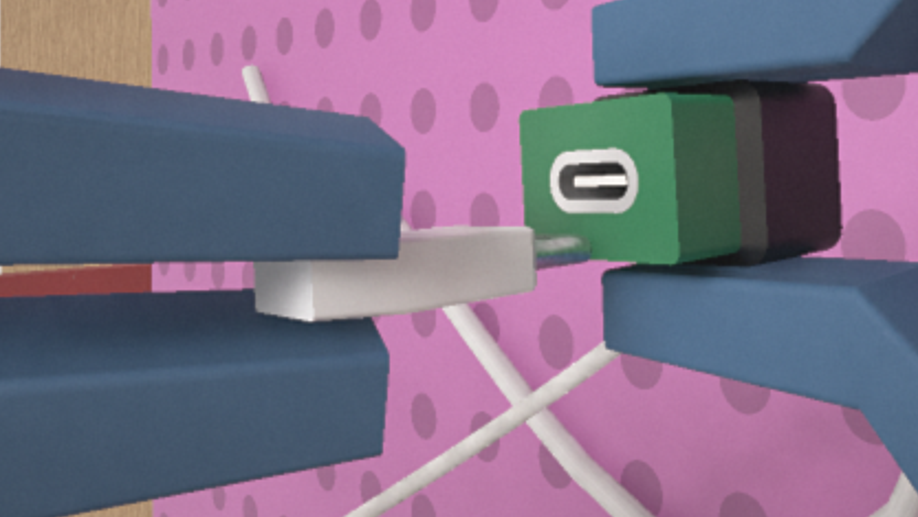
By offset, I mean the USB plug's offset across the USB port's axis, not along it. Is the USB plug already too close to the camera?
No
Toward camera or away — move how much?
5 mm toward the camera.
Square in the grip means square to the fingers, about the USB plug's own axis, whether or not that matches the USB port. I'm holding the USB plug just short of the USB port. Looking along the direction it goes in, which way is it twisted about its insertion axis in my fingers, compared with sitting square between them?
Counterclockwise
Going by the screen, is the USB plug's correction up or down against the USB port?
The correction is up on the screen.
